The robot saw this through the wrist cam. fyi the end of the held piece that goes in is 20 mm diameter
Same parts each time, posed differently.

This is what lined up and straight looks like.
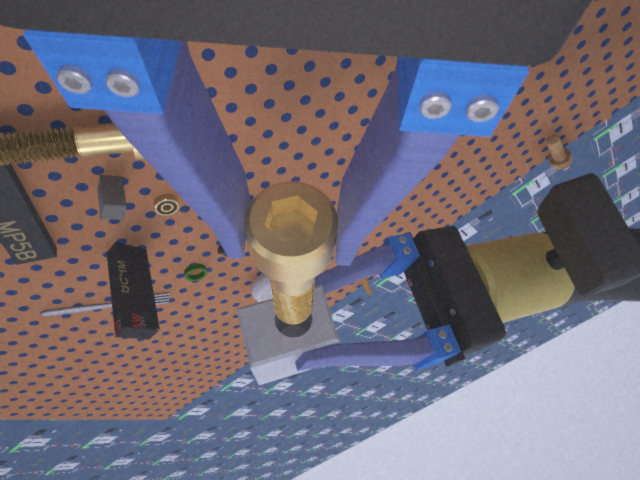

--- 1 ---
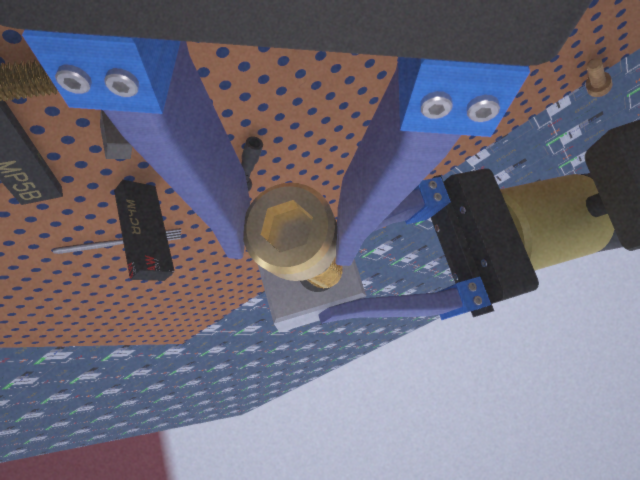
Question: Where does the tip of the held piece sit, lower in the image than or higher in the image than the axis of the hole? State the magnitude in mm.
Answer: 0.7 mm higher
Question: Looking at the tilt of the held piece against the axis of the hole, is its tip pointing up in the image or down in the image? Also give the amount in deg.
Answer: 3 degrees up
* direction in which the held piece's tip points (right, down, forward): [0.14, 0.21, 0.97]

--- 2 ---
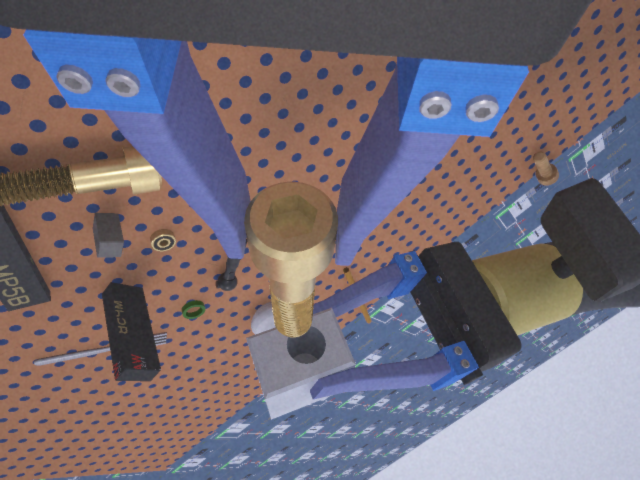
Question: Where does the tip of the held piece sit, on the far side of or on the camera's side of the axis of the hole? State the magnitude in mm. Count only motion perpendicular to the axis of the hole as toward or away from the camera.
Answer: 6.1 mm to the far side
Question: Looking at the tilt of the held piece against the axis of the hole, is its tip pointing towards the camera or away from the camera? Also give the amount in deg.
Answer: 0 degrees
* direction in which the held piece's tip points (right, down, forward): [-0.04, 0.50, 0.87]

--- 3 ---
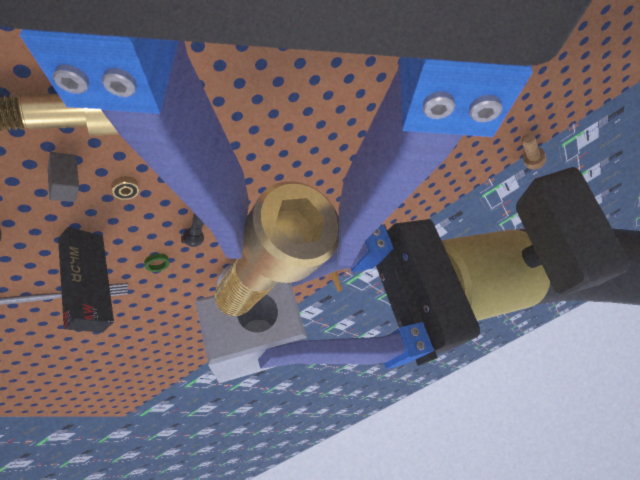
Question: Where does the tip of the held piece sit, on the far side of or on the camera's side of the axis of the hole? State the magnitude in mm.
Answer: 6.8 mm to the far side
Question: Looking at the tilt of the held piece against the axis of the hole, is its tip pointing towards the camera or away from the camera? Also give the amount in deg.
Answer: 4 degrees away
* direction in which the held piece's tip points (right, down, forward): [-0.39, 0.37, 0.85]

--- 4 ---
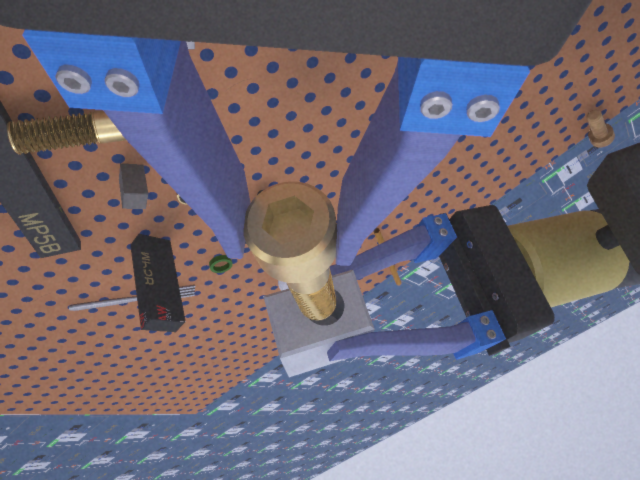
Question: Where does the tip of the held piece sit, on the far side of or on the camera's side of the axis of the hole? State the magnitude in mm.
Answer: 0.4 mm to the far side
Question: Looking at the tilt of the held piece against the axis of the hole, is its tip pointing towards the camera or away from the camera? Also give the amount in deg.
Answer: 1 degree away
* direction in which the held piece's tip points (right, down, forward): [0.10, 0.40, 0.91]

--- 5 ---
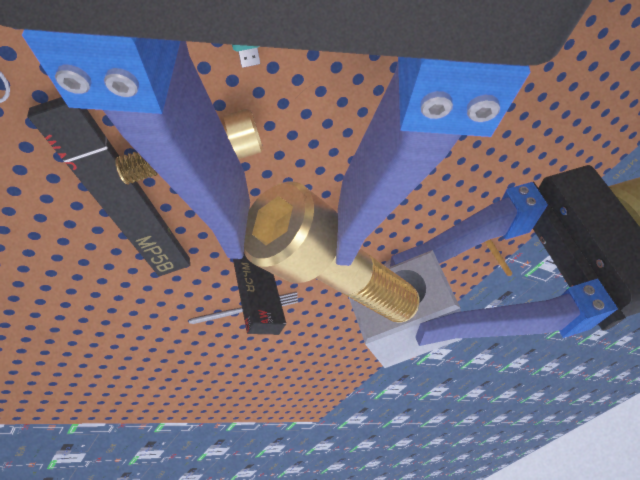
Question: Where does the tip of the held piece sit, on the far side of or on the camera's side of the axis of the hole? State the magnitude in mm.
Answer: 11.4 mm to the camera's side
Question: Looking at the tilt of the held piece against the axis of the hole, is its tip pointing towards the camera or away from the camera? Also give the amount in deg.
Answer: 6 degrees towards
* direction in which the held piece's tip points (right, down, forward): [0.57, 0.38, 0.73]

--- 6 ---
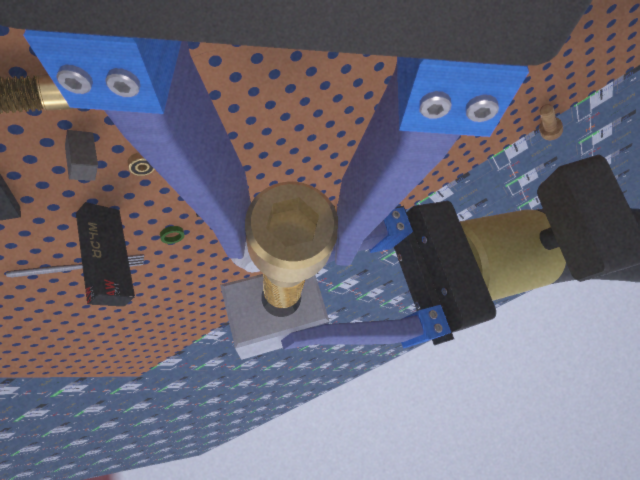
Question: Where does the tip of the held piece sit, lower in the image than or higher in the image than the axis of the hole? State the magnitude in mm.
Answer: 2.4 mm higher
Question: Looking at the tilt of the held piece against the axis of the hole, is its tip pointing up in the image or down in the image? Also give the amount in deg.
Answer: 0 degrees
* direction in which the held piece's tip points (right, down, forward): [-0.11, 0.33, 0.94]

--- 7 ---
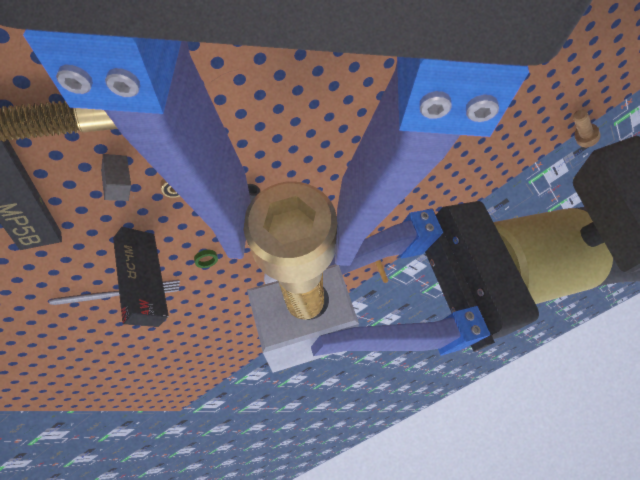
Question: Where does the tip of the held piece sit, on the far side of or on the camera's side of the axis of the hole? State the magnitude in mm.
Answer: 1.1 mm to the camera's side
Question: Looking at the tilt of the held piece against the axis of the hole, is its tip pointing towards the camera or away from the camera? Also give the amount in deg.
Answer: 1 degree away
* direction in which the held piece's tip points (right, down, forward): [0.02, 0.40, 0.92]
